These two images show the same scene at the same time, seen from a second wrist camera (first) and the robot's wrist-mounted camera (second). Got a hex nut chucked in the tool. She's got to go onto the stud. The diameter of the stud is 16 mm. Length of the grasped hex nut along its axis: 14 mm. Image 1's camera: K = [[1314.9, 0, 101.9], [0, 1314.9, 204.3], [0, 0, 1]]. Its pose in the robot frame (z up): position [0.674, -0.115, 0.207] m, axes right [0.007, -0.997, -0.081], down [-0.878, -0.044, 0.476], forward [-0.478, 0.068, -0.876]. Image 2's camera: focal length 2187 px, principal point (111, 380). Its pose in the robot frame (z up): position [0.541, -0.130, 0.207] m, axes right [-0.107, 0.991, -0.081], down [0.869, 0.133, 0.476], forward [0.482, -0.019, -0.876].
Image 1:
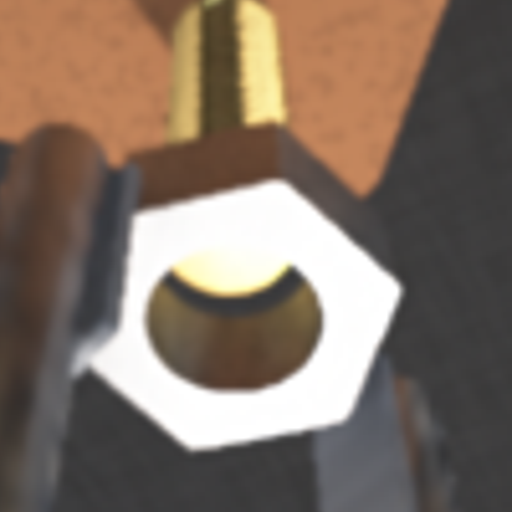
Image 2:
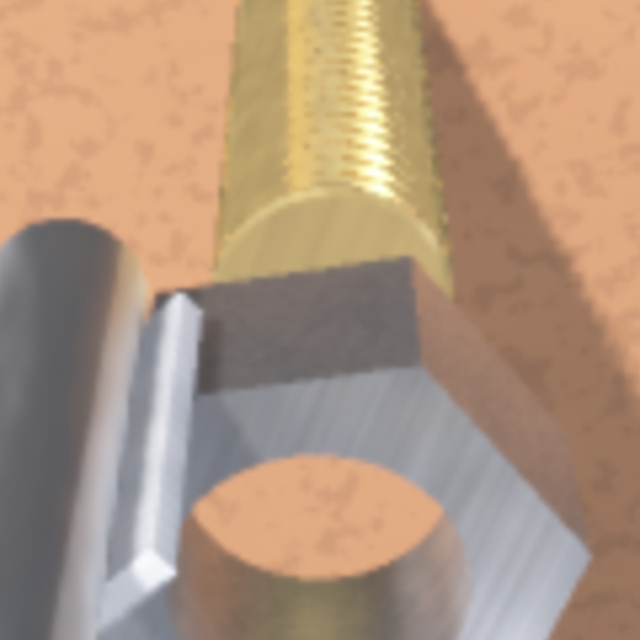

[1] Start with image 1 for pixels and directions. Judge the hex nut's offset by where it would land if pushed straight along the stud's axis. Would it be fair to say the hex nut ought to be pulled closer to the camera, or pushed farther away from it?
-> pushed
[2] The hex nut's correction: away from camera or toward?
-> Away from the camera.
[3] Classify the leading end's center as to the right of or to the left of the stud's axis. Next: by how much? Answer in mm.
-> Right, 1 mm
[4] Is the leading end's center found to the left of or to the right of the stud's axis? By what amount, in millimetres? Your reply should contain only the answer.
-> Right, 1 mm
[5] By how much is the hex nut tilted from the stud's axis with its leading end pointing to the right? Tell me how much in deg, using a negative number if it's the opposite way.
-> 0
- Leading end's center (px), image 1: (233, 247)
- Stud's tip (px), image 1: (228, 235)
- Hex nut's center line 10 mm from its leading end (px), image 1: (233, 301)
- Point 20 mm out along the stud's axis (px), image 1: (228, 338)
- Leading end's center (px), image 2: (316, 461)
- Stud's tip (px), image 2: (332, 300)
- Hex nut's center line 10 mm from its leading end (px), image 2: (317, 552)
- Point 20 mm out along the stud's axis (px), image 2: (334, 460)
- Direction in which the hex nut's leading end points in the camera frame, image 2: [0.08, -0.48, 0.88]
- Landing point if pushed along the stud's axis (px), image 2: (316, 371)
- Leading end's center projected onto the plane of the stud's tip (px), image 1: (232, 193)
